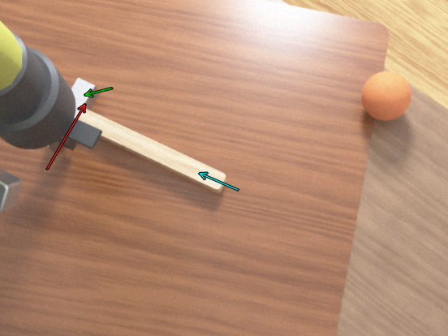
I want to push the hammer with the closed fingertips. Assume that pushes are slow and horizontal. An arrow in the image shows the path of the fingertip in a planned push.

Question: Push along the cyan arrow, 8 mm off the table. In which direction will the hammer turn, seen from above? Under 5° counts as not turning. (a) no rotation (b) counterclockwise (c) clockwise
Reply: a
